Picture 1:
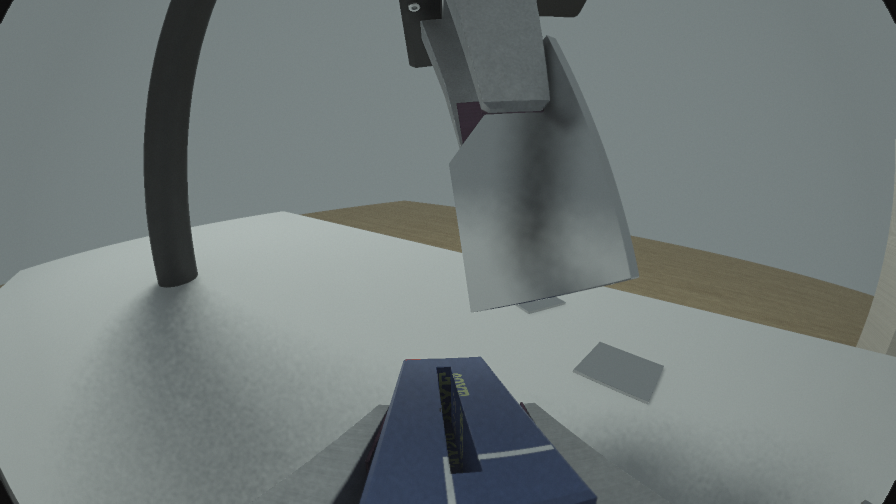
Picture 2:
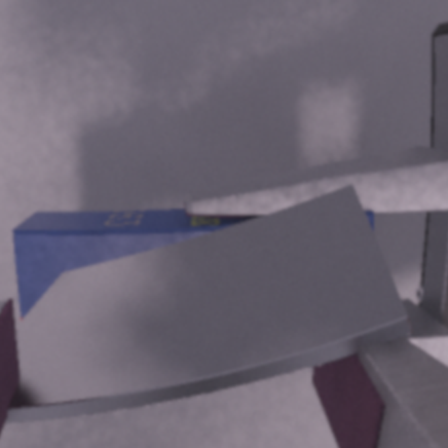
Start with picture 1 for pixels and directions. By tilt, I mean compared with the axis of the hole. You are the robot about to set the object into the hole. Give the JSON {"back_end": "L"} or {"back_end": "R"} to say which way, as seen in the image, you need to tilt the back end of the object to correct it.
{"back_end": "R"}
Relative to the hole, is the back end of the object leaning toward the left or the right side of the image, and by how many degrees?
Toward the left side, 7 degrees
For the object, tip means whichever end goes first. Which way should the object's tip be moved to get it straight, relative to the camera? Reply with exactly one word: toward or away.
away
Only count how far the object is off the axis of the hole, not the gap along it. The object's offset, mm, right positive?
19.1 mm
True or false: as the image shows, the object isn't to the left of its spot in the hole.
True
